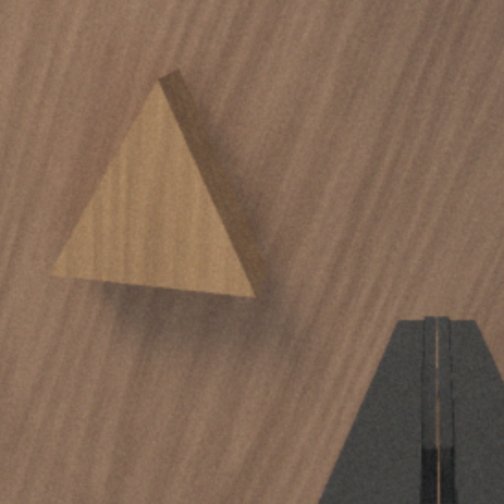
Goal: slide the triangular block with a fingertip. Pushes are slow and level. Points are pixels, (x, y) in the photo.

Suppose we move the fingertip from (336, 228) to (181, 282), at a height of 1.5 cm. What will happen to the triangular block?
It slides, and turns clockwise by about 40° (seen from above).
